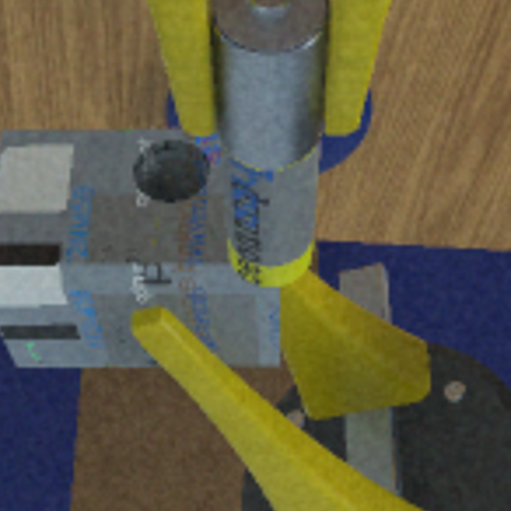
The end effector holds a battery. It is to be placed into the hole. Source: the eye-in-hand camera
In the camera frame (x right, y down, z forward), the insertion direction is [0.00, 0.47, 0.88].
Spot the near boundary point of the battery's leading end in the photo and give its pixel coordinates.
(274, 287)
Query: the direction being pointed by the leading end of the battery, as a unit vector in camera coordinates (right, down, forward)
[-0.01, 0.38, 0.92]
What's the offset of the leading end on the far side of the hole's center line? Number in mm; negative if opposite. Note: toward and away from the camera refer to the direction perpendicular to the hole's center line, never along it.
-19.4
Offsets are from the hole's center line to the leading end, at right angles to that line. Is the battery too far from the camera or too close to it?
Too close to the camera, by 19.4 mm.
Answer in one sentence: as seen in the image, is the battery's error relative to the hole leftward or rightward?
Its error is rightward.
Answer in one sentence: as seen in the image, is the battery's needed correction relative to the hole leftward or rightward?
Its needed correction is leftward.
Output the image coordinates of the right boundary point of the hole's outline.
(210, 167)
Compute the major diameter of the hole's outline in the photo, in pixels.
78 px
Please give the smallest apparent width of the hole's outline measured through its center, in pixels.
62 px
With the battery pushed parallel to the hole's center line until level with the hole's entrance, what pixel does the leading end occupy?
(271, 279)
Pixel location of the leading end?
(270, 251)
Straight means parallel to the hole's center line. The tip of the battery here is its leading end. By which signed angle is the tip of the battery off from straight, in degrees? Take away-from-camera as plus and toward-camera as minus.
+6°
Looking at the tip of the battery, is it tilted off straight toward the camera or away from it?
Away
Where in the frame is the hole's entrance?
(171, 170)
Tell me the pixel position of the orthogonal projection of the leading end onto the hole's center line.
(166, 140)
